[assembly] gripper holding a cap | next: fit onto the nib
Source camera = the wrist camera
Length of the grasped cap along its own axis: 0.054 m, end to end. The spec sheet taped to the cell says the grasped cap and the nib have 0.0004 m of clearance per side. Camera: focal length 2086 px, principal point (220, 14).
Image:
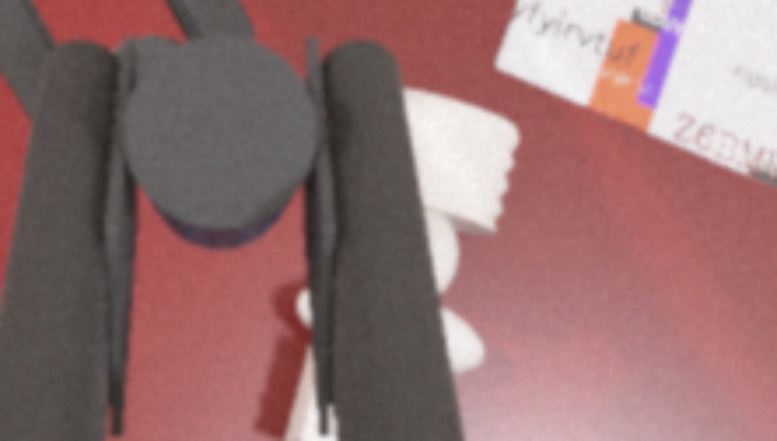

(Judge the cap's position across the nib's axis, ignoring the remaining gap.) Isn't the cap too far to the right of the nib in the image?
Yes

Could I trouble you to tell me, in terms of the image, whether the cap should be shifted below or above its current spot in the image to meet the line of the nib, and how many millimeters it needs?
Above, 10.9 mm

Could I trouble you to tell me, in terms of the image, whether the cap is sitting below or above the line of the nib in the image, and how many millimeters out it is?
Below, 10.9 mm
